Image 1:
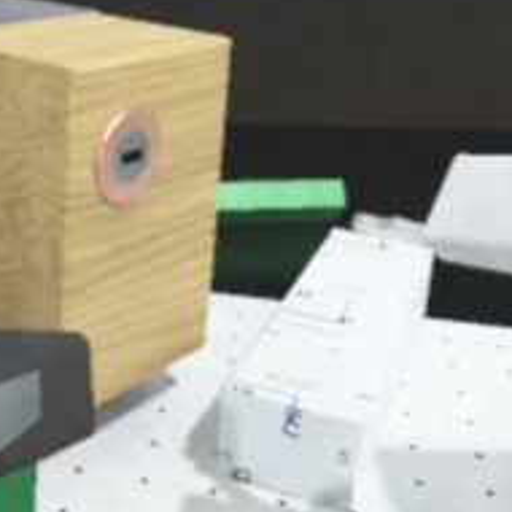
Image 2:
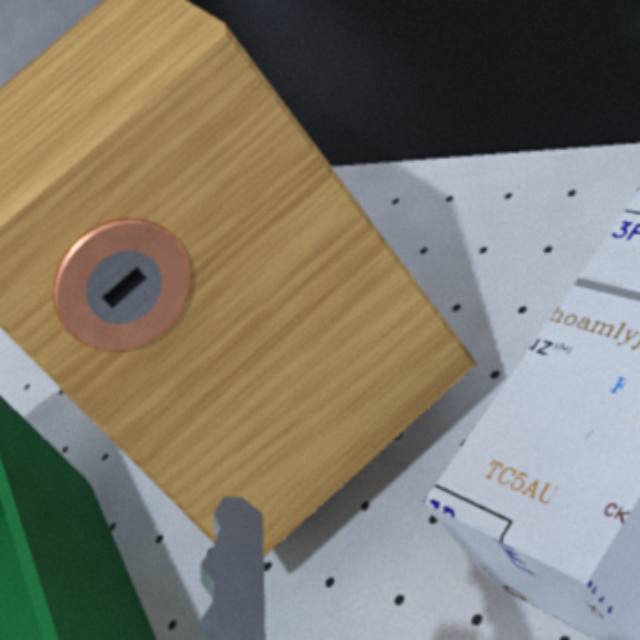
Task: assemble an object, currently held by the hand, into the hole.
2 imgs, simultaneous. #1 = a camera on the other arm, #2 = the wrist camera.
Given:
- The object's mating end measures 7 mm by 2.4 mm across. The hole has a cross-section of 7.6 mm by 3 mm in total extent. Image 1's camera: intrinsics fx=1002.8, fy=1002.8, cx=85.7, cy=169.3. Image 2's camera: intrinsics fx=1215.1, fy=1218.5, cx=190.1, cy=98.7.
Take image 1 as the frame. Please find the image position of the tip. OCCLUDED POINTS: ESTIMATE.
(357, 222)
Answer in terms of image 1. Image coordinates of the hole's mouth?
(131, 157)
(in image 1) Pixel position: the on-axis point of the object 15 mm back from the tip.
(418, 233)
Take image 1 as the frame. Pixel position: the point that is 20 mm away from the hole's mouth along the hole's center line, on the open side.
(202, 177)
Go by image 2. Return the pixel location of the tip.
(232, 505)
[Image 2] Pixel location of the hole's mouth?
(124, 287)
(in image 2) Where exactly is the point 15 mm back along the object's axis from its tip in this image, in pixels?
(231, 592)
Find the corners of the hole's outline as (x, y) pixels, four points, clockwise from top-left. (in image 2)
(101, 297), (136, 266), (147, 278), (112, 308)
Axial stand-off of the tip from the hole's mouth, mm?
58.8 mm
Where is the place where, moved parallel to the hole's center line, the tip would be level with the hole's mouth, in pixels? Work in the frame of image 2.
(100, 296)
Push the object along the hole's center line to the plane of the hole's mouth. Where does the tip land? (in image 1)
(121, 153)
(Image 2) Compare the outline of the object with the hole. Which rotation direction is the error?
Clockwise
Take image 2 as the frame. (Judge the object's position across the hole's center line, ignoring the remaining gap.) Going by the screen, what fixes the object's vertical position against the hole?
Bring it higher
